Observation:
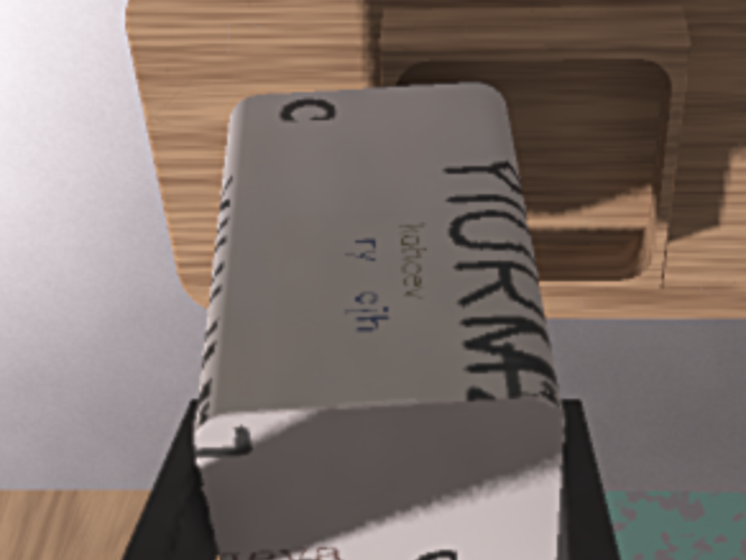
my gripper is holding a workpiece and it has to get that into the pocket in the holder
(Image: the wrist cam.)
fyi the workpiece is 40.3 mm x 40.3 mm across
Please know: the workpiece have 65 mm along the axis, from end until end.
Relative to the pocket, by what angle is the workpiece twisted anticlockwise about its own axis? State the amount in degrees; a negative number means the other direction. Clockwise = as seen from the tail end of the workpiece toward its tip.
0.0

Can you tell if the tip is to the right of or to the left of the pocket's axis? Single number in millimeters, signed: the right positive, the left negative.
-24.0

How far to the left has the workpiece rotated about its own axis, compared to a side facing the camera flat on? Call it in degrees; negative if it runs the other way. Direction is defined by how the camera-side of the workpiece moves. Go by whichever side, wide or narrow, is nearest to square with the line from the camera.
+1.6

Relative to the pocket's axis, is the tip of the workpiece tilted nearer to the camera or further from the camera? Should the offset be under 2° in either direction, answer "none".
none

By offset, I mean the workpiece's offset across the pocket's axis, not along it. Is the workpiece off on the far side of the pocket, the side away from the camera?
Yes

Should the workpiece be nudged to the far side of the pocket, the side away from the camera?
No

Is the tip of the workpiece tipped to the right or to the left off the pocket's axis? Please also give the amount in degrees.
5.1° left

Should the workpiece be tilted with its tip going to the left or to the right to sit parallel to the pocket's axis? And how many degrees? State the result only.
5.1° right
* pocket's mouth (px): (531,178)
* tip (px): (375,204)
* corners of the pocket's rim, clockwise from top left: (393,60), (675,58), (651,280), (406,281)
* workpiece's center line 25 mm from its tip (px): (379,308)
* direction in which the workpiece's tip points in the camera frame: [-0.06, -0.68, 0.73]
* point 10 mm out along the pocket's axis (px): (532,215)
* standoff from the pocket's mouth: 7.1 mm
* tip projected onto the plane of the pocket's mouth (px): (378,178)
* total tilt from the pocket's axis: 5.1°
